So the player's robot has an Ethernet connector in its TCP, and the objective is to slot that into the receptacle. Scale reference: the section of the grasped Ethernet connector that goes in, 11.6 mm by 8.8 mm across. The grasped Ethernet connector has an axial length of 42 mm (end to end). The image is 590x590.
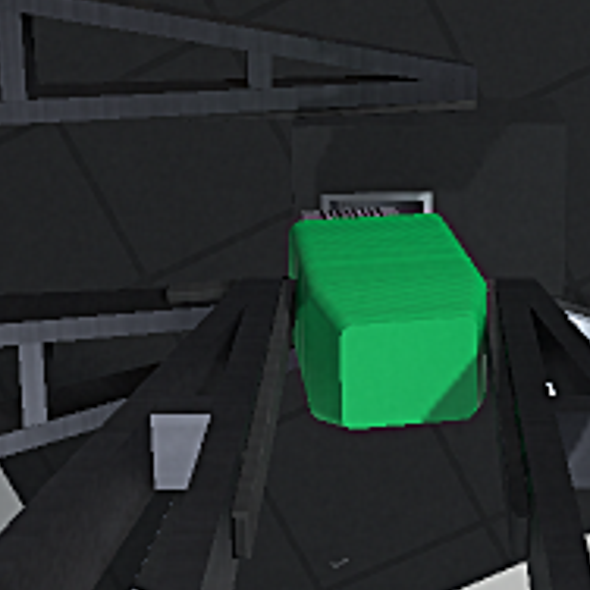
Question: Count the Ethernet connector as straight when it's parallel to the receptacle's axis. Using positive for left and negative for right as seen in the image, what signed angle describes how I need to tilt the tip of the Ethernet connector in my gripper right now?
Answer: -11°
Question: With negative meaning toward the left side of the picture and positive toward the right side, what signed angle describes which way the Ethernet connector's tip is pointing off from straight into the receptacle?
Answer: -11°
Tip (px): (349, 233)
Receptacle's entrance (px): (377, 227)
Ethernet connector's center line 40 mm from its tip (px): (406, 364)
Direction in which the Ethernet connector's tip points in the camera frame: [-0.18, -0.20, 0.96]
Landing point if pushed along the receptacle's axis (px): (350, 221)
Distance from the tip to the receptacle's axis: 3.5 mm
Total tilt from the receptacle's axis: 11°
